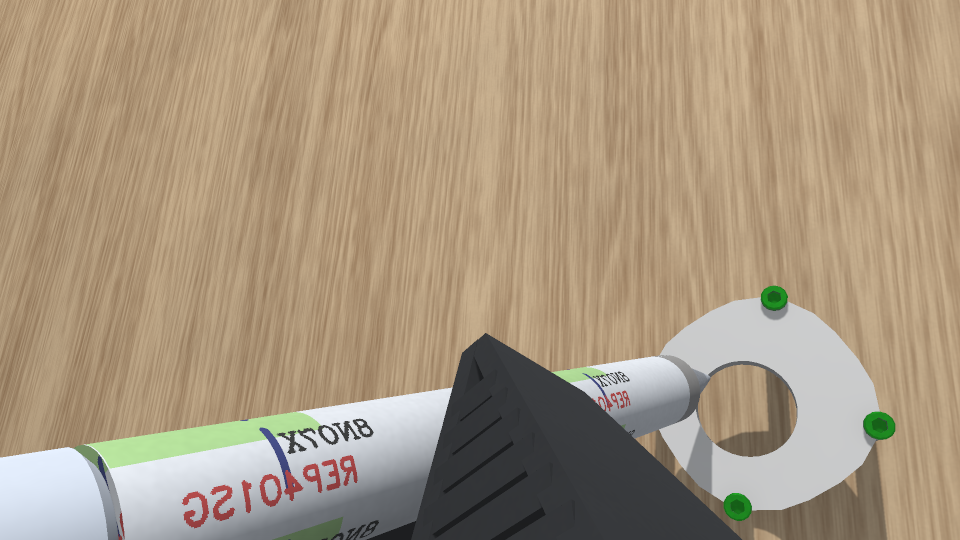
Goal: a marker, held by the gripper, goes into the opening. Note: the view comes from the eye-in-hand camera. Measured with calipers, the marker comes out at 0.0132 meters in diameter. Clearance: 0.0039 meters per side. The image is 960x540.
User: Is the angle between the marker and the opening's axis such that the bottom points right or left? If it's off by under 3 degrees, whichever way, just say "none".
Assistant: Right
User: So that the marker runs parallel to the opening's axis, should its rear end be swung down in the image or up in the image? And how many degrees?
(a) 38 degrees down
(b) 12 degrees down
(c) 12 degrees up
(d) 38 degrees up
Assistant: c
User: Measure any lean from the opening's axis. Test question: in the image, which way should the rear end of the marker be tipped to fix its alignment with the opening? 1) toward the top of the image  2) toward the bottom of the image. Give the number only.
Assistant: 1
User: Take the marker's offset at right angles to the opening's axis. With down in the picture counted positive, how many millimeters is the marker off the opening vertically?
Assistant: -6.5 mm
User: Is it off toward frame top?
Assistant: Yes
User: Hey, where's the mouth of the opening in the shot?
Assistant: [745, 407]
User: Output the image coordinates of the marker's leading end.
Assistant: [707, 378]
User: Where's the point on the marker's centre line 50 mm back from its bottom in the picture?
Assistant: [600, 405]
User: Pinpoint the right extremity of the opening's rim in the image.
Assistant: [797, 405]
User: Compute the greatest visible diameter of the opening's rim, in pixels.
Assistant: 104 px
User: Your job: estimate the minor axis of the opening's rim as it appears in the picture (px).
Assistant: 93 px
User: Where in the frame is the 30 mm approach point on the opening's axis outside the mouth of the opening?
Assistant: [739, 391]
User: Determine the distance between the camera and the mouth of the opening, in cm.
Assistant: 15.7 cm
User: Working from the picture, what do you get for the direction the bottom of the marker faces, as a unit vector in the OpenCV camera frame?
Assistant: [0.63, 0.04, 0.78]
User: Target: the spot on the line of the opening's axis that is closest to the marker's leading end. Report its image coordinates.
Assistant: [744, 406]
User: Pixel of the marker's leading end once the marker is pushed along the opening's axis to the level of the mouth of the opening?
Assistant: [708, 380]
